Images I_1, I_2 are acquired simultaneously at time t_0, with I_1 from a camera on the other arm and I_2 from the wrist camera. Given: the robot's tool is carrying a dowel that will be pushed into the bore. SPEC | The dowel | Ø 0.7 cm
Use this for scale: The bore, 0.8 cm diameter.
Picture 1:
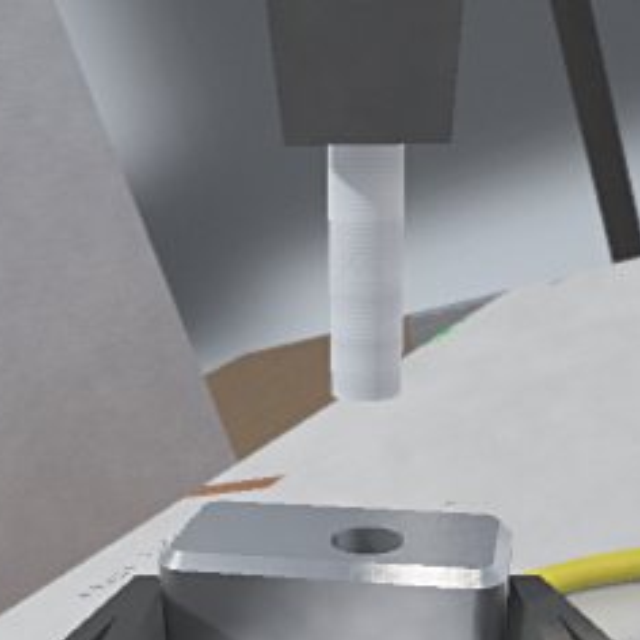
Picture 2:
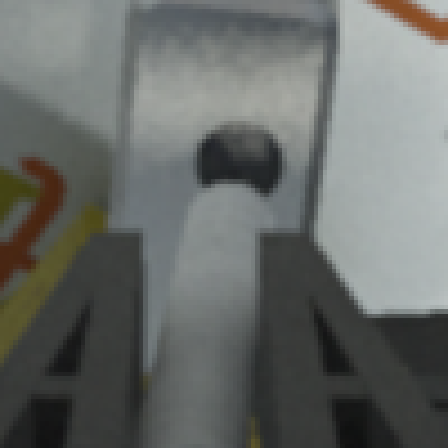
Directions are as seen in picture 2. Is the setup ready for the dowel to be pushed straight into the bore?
Yes. It's lined up and straight, so guide it straight in.
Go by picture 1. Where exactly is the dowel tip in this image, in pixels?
(366,392)
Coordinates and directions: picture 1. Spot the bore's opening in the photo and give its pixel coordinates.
(367,540)
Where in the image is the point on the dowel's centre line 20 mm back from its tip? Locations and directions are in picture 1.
(366,176)
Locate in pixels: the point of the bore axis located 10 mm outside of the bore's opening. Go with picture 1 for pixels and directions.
(367,449)
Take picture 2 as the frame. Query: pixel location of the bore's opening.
(239,164)
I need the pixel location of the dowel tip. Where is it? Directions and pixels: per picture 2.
(229,223)
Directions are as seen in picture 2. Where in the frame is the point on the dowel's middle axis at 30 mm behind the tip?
(204,374)
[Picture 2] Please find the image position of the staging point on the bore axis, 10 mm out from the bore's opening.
(233,199)
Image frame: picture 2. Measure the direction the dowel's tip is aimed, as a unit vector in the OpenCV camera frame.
[0.07, -0.39, 0.92]
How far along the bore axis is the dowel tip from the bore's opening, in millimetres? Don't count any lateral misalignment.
15.9 mm
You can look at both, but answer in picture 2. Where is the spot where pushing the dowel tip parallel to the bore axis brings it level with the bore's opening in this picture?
(239,165)
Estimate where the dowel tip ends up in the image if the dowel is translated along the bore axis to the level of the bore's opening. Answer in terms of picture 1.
(366,540)
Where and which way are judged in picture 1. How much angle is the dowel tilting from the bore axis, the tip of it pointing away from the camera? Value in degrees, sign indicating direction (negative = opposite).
0
